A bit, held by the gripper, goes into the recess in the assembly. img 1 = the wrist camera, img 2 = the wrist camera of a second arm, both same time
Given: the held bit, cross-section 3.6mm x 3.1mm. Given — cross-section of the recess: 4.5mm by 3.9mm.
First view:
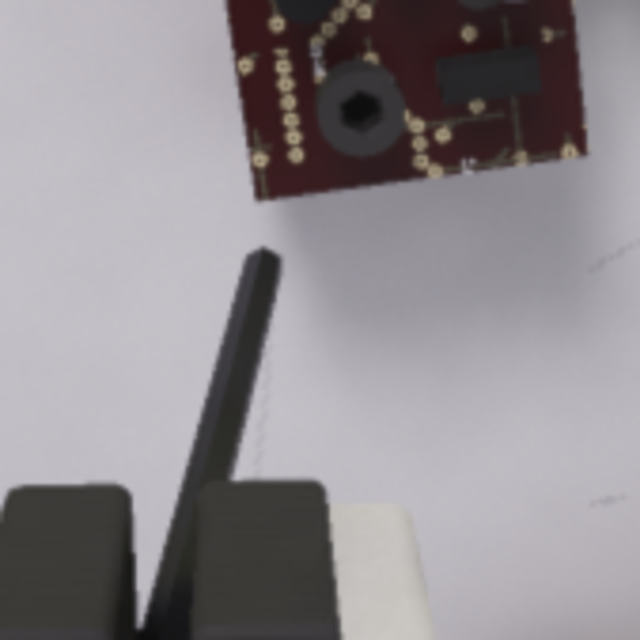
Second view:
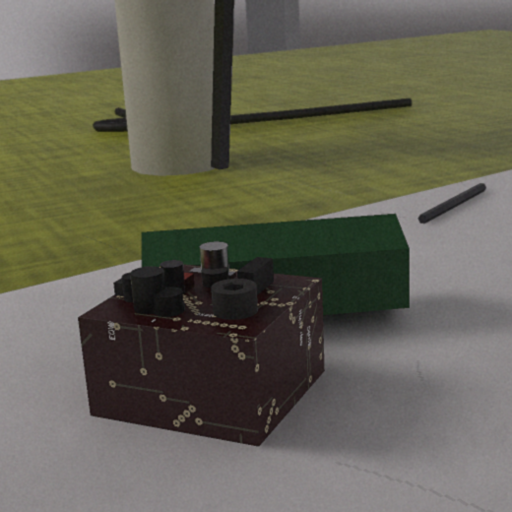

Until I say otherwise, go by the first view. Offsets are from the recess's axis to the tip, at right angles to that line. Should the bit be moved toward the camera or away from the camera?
toward the camera
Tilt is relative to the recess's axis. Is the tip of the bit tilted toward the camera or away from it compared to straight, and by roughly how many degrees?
Toward the camera, 11°
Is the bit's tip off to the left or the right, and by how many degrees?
The right, 11°
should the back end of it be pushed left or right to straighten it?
right
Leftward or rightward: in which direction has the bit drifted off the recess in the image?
Leftward
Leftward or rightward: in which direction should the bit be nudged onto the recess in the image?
Rightward
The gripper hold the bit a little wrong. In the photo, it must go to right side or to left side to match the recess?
Right side
